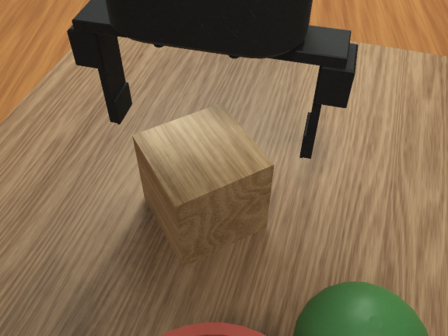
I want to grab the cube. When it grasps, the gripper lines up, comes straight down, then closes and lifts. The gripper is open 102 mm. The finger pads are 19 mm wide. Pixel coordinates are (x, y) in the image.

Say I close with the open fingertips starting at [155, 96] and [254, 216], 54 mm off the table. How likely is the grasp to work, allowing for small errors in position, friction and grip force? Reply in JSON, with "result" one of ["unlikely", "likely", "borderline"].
{"result": "borderline"}
